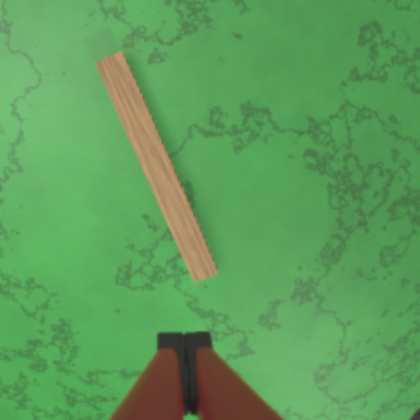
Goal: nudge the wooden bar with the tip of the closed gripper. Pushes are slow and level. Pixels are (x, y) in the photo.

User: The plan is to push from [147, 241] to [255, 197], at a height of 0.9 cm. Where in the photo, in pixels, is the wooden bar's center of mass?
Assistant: [160, 171]

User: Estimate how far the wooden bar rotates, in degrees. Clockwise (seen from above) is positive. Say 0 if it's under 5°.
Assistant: -41
